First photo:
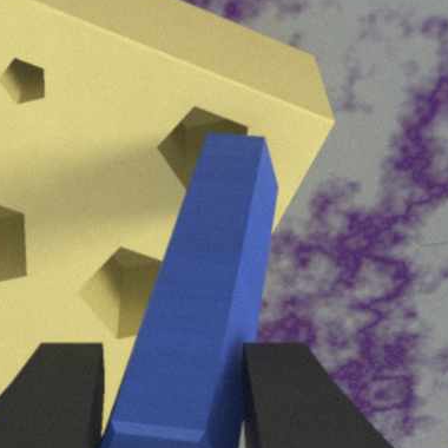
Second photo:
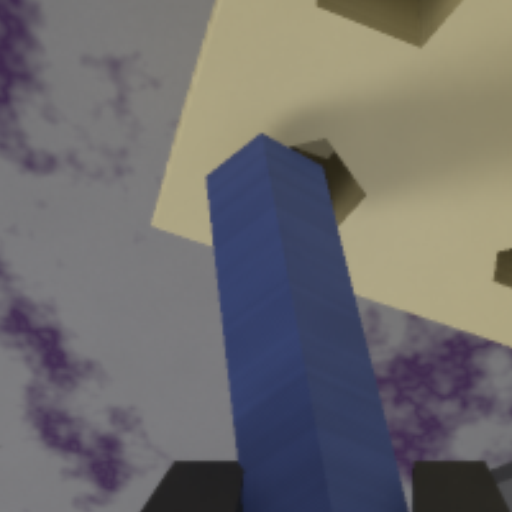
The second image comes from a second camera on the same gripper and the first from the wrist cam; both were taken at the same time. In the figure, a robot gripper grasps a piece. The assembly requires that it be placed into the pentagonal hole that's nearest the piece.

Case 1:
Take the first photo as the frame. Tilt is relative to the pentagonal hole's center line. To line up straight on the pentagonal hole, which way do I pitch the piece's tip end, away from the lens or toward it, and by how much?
Toward the lens, 3°

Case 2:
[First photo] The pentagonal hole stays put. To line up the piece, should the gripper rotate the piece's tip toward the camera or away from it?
Rotate the tip 3° toward the camera.

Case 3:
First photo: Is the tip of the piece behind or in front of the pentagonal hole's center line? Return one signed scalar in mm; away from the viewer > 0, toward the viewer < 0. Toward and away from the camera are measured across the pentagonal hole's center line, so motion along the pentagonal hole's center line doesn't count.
3

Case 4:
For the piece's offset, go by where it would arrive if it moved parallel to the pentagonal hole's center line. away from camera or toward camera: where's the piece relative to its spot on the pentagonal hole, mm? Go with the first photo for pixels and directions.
away from camera, 3 mm

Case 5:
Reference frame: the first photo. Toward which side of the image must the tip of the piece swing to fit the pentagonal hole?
Left

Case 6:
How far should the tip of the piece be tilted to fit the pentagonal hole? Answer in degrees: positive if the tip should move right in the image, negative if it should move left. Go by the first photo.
-9°

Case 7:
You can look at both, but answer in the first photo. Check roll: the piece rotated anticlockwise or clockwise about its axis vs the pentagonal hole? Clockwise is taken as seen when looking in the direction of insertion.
anticlockwise

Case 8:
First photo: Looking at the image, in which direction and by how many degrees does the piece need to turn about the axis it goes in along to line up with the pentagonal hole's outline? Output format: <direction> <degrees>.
clockwise 22

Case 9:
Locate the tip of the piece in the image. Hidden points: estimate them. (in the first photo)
(235, 168)

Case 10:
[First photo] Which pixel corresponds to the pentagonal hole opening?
(205, 150)

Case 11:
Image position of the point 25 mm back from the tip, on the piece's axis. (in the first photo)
(215, 246)

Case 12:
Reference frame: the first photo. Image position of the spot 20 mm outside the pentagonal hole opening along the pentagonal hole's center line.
(208, 214)

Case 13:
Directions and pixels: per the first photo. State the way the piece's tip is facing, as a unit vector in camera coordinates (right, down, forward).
[0.17, -0.58, 0.80]

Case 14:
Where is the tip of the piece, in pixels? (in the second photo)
(265, 185)

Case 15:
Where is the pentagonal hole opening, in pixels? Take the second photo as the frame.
(304, 191)

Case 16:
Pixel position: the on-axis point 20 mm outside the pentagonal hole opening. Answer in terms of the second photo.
(297, 277)

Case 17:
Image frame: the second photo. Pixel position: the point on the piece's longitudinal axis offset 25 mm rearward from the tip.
(286, 302)

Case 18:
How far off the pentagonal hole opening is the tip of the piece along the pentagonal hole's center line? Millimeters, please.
2 mm

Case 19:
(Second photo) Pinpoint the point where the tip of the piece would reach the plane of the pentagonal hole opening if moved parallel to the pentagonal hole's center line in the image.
(266, 177)

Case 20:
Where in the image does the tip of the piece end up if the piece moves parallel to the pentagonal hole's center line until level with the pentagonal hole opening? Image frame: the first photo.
(234, 162)
